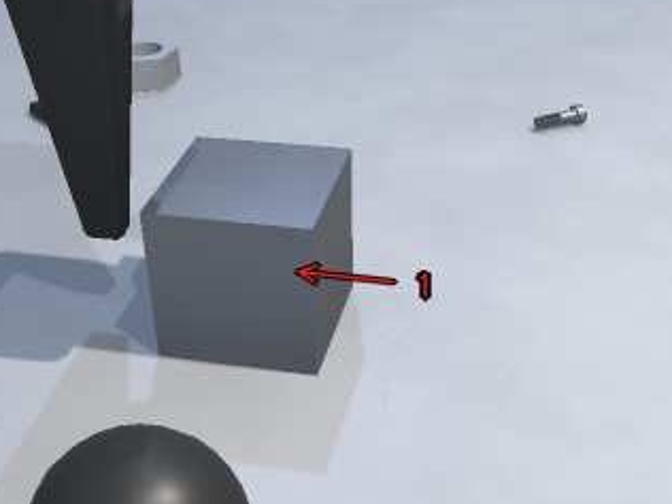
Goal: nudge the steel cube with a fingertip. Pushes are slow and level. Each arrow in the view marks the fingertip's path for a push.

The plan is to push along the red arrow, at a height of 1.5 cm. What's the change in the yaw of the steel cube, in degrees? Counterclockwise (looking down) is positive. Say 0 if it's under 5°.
8
